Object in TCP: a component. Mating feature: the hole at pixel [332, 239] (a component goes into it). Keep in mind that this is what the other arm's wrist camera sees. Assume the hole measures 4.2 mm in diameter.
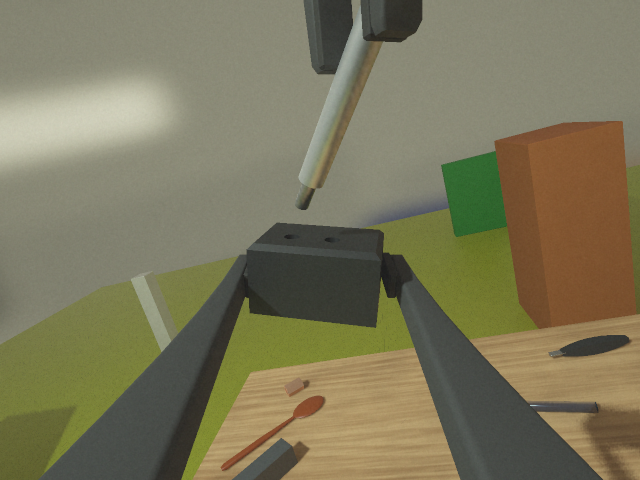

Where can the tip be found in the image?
[301, 205]

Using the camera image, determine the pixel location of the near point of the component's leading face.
[300, 209]

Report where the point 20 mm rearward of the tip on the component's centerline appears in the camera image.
[328, 135]

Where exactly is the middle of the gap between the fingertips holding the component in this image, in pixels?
[359, 56]

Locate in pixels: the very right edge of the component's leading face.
[308, 207]

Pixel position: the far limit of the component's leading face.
[302, 201]

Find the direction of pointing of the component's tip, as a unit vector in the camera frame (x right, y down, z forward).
[-0.33, 0.71, 0.62]

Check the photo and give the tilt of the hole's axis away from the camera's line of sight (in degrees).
72

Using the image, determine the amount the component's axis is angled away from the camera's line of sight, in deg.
56

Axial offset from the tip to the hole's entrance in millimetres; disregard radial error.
9 mm

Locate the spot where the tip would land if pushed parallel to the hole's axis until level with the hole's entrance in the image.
[301, 239]

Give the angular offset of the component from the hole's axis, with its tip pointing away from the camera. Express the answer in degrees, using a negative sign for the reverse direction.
22

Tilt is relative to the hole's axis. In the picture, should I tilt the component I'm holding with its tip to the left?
No
